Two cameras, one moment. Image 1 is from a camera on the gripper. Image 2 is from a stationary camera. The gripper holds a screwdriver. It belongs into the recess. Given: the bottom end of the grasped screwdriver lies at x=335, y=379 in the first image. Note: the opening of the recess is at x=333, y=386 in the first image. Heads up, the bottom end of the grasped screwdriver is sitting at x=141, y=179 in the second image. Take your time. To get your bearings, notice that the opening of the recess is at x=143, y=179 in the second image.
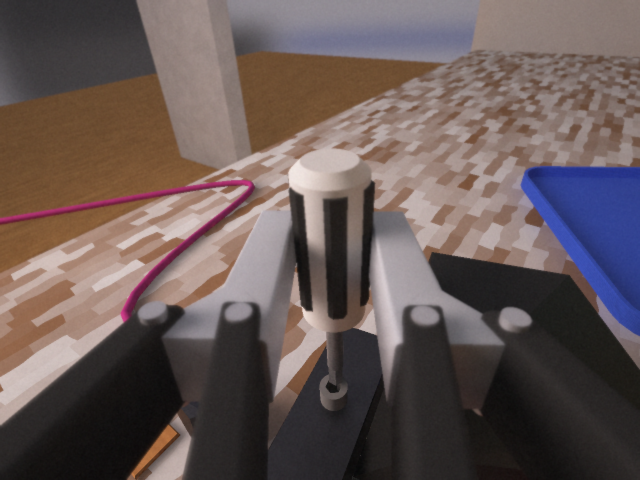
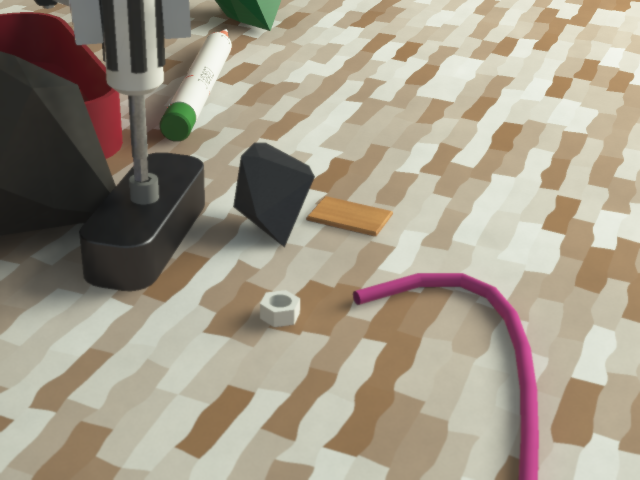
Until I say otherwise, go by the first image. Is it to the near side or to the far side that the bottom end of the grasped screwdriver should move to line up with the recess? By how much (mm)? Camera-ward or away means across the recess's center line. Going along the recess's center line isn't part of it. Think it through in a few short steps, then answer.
The first image: bottom at x=335, y=379, recess at x=333, y=386
The second image: bottom at x=141, y=179, recess at x=143, y=179
Let g be the gap along the axis, d the offset away from the first image's camera, and s the offset to the right in the first image
s ≈ 1.0 mm
In the first image it looks 2.5 mm out along the axis: 0.53 g + 0.85 d - 0.01 s = 2.5
In the second image it looks 0.0 mm out along the axis: 0.89 g - 0.45 d - 0.03 s = 0.0
Solving: g = 1.2 mm, d = 2.2 mm
Answer: near side, 2.2 mm
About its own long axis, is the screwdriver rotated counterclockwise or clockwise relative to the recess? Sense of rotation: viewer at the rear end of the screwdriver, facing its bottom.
counterclockwise
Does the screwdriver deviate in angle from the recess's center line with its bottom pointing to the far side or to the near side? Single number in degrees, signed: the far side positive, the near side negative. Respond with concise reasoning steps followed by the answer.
If it were straight, the screwdriver would be seen about 33° from end-on
It's seen about 33° from end-on
Its rear end leans 33 - 33 = 0°
Answer: 0
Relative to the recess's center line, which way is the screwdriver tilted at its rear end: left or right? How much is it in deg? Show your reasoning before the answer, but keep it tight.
Bottom at x=335, y=379
50 mm back along its center line: x=333, y=286
If it were straight, that would be at x=333, y=286
The difference has a component of 0.0 px right
At about 3.19 px/mm, that's 0.0 / 3.19 = 0.0 mm
Its rear end leans asin(0.0 / 50) = 0° that way
Answer: 0°
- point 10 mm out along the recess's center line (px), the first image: x=333, y=370
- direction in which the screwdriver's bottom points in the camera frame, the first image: [0.04, 0.81, 0.58]
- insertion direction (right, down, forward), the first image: [0.04, 0.81, 0.58]
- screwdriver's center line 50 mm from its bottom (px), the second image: x=133, y=56
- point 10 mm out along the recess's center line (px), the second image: x=142, y=155
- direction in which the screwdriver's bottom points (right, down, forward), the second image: [-0.03, 0.86, 0.50]
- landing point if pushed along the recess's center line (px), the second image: x=141, y=181
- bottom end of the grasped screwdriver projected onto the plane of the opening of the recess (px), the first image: x=335, y=380
